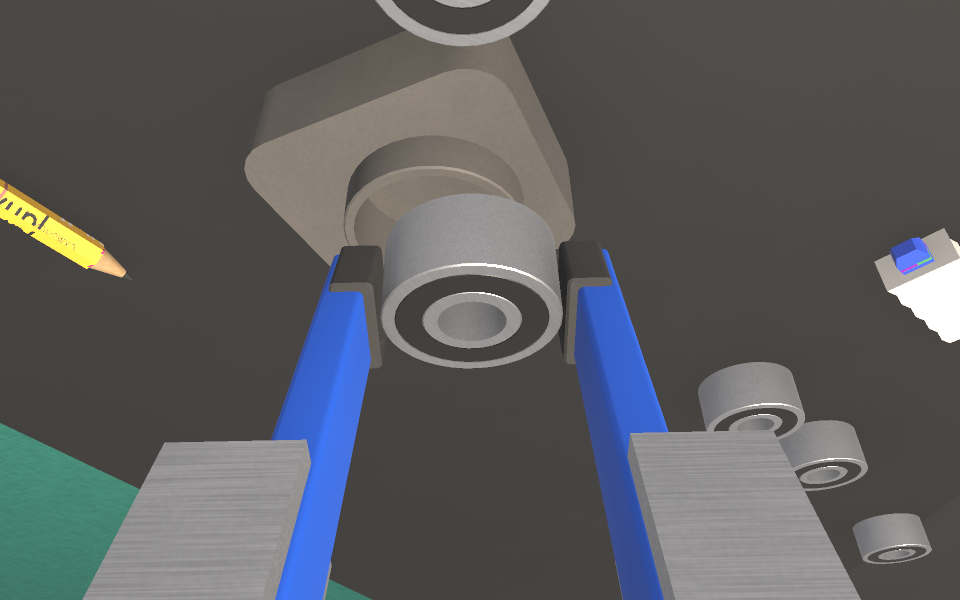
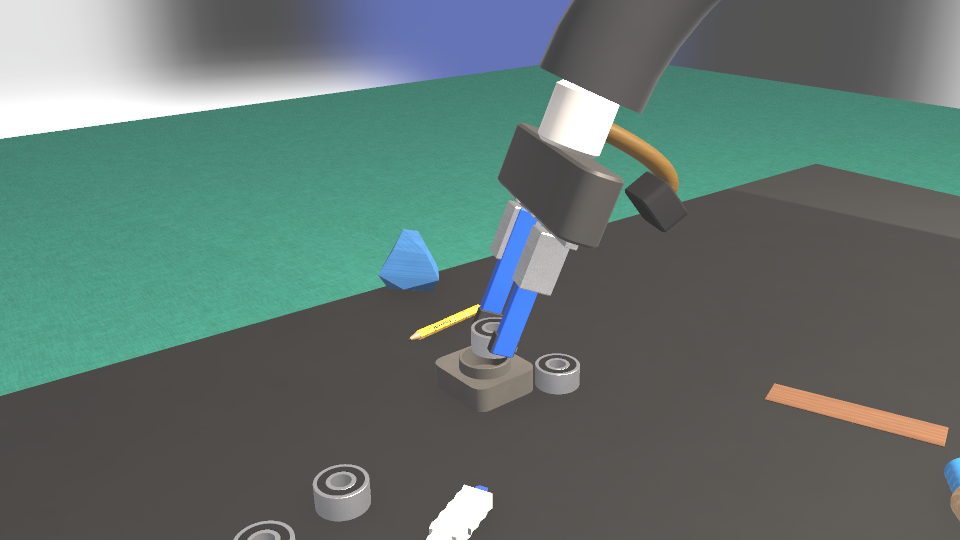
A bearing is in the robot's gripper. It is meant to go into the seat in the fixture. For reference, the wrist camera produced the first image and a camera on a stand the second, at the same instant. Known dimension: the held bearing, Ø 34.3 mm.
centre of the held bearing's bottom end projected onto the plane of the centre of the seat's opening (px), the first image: x=470, y=216
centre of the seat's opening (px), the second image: x=484, y=356
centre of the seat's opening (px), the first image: x=434, y=234

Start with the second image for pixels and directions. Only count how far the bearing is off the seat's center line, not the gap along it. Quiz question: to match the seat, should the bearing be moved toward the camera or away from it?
Away from it

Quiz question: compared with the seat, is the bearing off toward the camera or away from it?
Toward it
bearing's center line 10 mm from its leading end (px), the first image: x=471, y=293
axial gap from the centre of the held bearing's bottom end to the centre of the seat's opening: 10.2 mm

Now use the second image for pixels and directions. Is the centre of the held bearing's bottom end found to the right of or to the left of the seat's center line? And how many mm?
right, 7.2 mm

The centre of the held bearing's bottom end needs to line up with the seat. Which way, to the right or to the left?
left
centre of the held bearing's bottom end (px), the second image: x=494, y=347
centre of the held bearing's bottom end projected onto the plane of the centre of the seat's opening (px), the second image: x=494, y=359
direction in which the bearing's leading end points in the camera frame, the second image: [0.01, 0.92, 0.39]
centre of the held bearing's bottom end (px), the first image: x=470, y=253

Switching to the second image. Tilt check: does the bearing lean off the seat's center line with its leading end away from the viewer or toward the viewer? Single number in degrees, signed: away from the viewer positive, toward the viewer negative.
1
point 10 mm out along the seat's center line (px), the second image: x=484, y=344
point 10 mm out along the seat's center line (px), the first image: x=433, y=270
